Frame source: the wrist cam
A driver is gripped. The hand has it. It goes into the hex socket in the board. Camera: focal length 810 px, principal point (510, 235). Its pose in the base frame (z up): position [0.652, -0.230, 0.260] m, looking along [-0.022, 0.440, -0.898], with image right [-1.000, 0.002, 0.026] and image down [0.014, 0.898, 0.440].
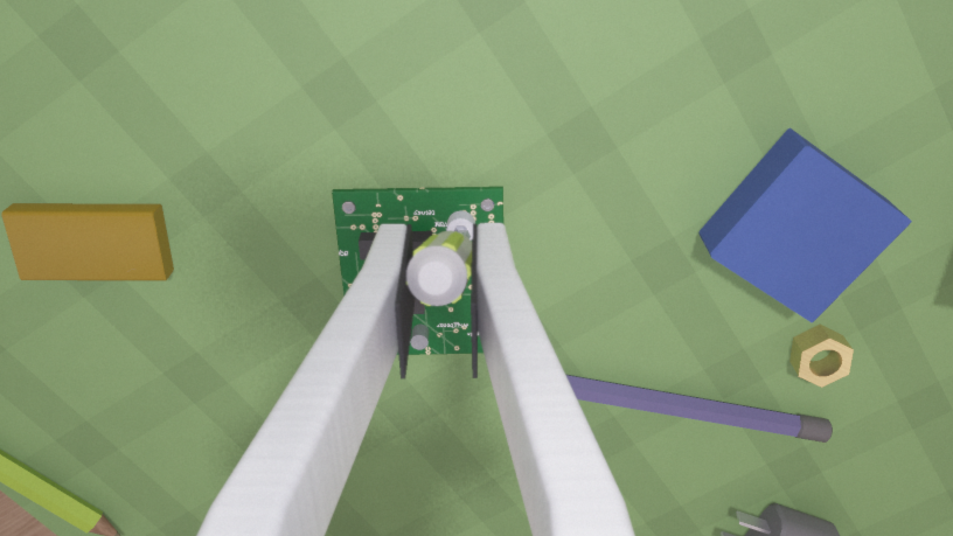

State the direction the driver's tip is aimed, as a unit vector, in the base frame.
[-0.04, 0.35, -0.94]
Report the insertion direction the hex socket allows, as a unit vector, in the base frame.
[0.00, 0.00, -1.00]
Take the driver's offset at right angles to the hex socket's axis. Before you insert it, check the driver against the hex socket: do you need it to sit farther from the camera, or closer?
Farther
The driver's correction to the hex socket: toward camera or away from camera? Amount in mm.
Away from camera, 3 mm.
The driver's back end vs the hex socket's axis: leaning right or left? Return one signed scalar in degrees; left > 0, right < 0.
4
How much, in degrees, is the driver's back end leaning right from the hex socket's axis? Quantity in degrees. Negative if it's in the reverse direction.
-4
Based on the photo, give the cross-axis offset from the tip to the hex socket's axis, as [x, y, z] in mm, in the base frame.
[1.4, 3.0, 0.0]
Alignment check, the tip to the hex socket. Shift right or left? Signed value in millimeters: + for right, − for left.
-1
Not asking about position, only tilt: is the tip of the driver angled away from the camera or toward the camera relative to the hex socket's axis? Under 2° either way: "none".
away
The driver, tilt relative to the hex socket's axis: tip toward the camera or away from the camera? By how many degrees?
away, 20°
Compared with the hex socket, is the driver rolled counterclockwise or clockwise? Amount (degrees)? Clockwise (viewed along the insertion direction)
clockwise, 1°
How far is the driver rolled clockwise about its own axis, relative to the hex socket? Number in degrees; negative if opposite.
1
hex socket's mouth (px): (460, 231)
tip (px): (463, 236)
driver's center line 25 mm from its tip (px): (457, 245)
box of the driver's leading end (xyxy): [457, 230, 470, 242]
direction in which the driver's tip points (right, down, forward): [0.01, -0.10, 0.99]
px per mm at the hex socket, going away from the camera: 2.6
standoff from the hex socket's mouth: 10 mm
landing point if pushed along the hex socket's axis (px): (464, 223)
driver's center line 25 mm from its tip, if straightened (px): (461, 272)
